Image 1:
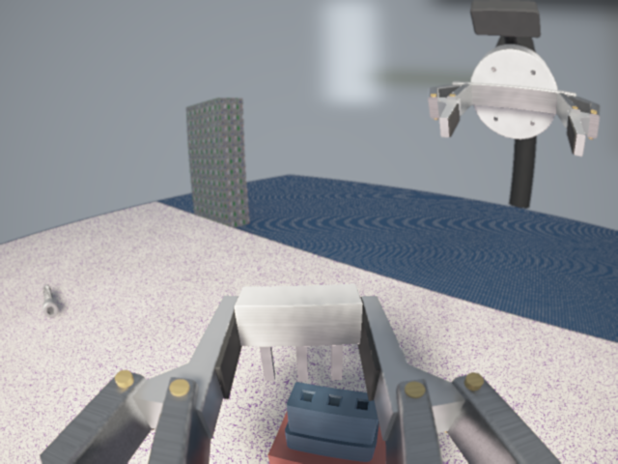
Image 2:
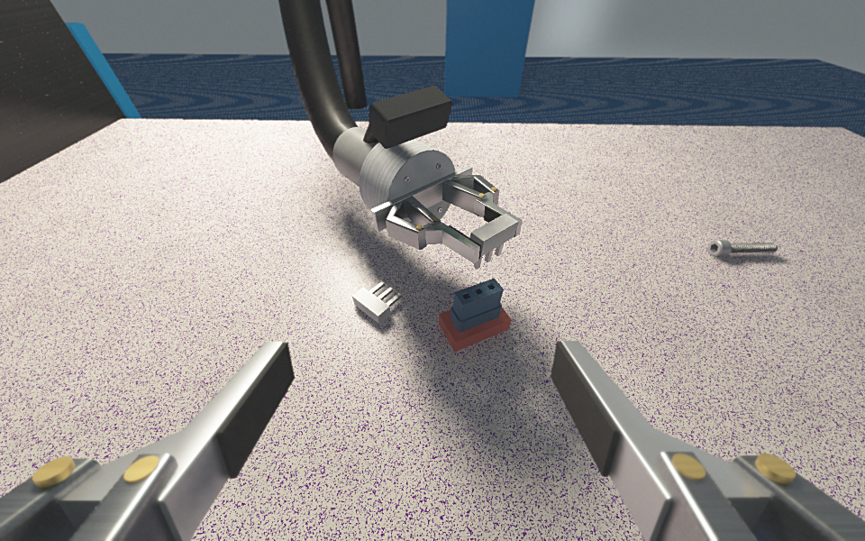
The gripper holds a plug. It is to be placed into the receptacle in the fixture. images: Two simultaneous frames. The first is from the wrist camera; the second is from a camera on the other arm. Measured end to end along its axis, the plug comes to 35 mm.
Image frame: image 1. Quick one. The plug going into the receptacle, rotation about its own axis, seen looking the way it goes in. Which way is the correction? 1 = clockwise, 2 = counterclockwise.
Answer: 1
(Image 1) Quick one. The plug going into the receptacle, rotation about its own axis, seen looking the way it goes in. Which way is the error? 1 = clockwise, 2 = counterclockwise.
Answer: 2
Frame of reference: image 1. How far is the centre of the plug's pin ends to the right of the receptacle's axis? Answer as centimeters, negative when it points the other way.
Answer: -1.2
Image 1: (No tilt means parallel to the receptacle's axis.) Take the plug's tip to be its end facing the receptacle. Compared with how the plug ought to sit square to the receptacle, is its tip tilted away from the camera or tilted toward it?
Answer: Toward it
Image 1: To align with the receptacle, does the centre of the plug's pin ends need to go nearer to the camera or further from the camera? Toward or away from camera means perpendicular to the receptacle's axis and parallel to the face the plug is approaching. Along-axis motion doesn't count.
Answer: Further
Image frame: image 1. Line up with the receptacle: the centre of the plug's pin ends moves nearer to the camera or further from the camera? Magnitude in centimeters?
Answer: Further, 0.7 cm
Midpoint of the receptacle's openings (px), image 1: [334, 400]
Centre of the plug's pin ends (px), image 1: [303, 377]
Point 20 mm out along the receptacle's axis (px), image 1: [336, 368]
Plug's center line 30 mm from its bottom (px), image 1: [299, 308]
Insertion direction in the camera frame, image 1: [0.02, 0.95, 0.32]
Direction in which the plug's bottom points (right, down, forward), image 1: [0.03, 0.96, 0.28]
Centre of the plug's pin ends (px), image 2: [487, 260]
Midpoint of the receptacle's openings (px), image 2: [479, 291]
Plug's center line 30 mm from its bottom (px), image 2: [494, 231]
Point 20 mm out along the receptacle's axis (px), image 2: [481, 274]
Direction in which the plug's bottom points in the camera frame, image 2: [-0.04, 0.69, 0.73]
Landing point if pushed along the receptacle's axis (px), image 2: [484, 279]
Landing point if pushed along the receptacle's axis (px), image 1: [304, 412]
